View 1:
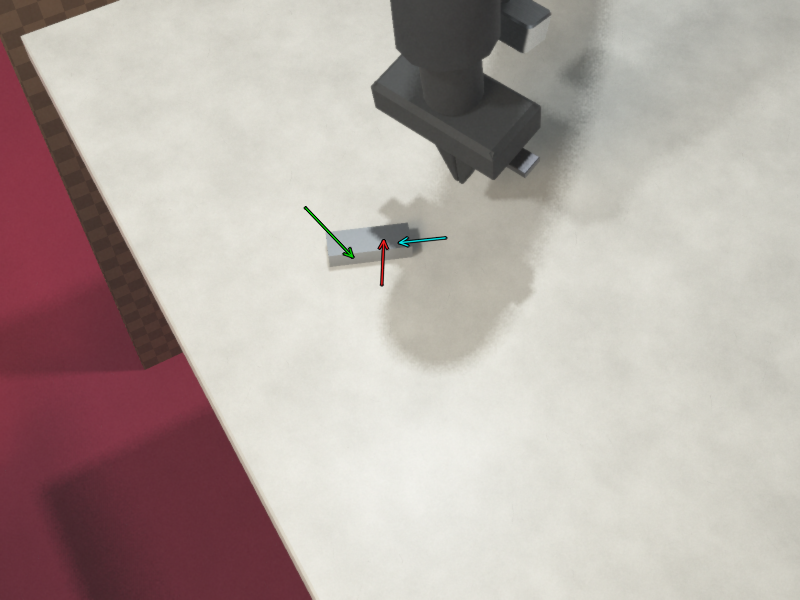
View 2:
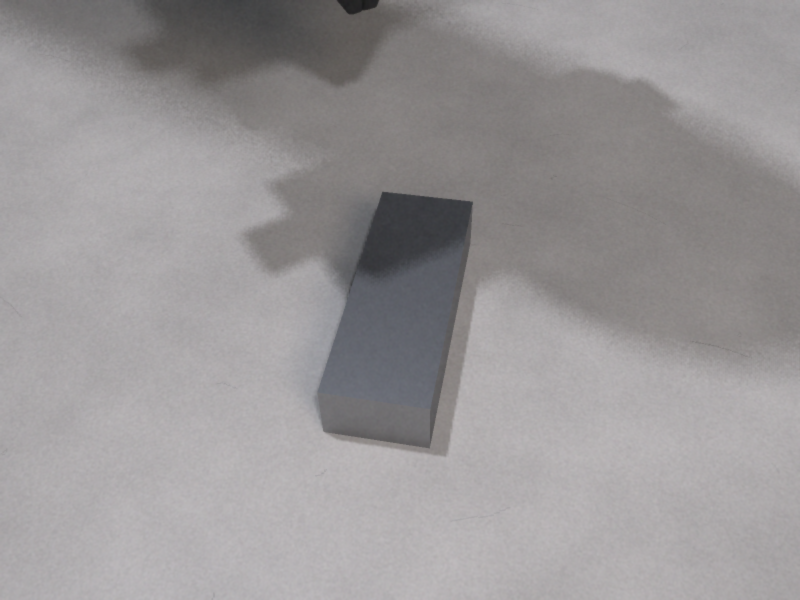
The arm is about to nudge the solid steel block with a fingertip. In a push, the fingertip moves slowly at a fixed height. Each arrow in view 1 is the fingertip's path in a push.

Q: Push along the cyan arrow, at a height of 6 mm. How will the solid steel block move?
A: It slides along with almost no turn.
